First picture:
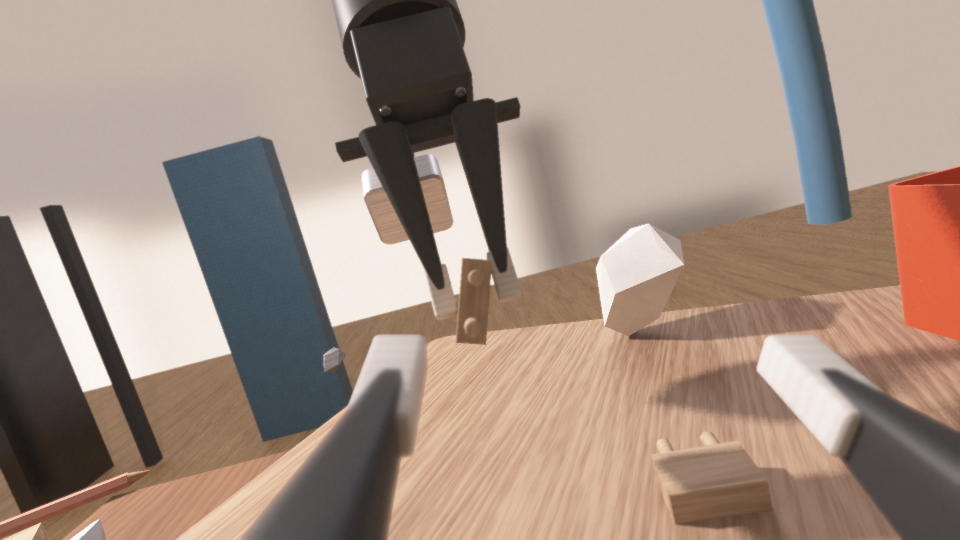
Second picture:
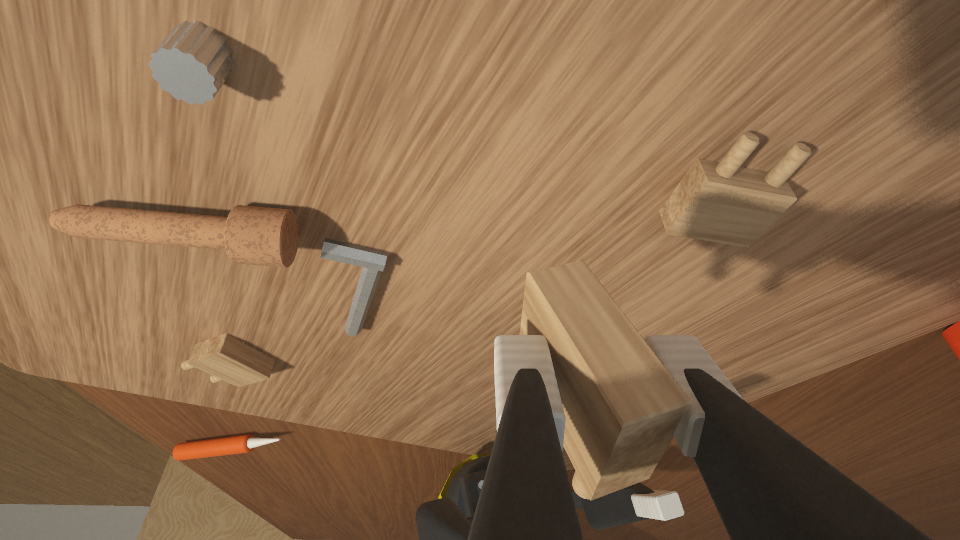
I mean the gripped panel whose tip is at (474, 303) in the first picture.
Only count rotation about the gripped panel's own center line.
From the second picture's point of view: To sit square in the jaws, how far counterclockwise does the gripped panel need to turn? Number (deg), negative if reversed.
-19
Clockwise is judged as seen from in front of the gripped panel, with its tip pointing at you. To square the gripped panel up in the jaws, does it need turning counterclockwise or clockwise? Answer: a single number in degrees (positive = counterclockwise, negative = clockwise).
19
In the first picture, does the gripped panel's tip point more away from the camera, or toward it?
Toward
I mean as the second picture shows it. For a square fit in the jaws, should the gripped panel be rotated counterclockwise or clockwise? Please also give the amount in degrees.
19° clockwise
